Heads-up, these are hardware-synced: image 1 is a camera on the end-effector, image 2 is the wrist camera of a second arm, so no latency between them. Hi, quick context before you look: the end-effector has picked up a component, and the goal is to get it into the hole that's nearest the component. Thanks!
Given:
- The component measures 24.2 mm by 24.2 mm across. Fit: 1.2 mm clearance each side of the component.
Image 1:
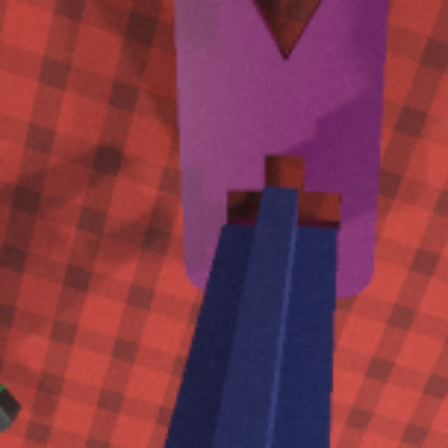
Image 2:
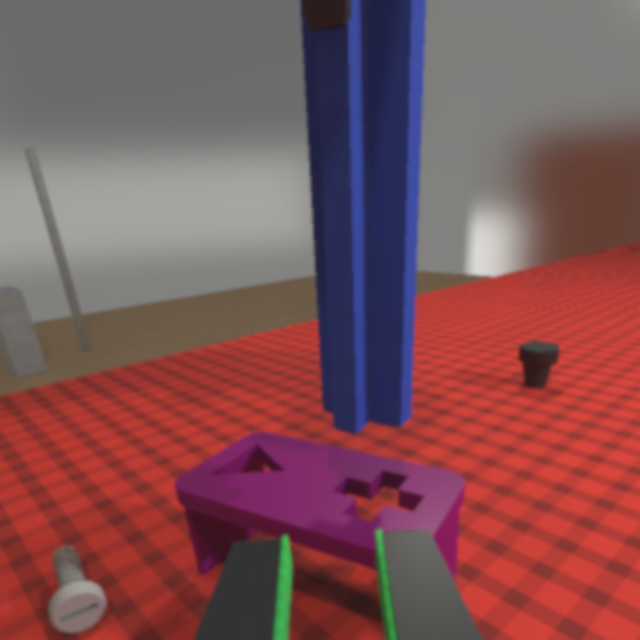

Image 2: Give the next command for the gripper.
Swing the component's back end 2° to the far side, pivoting on its tip. Shift the component 2 mm right and 1 mm to the near side. Then slide it straight in.
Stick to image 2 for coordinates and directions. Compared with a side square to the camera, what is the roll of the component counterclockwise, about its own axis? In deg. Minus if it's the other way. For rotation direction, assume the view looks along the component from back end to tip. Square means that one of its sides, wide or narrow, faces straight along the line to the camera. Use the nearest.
-28
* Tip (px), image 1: (280, 239)
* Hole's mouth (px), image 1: (283, 210)
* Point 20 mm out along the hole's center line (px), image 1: (280, 243)
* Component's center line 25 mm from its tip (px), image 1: (272, 294)
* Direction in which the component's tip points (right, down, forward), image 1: [0.02, -0.51, 0.86]
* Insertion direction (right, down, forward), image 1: [-0.01, -0.48, 0.88]
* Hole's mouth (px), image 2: (377, 493)
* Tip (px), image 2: (366, 416)
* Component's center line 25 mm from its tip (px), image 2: (365, 329)
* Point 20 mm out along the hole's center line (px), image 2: (375, 433)
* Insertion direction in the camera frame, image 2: [0.05, 0.91, 0.42]
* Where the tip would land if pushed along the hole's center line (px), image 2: (369, 491)
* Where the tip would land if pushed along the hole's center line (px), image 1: (284, 198)
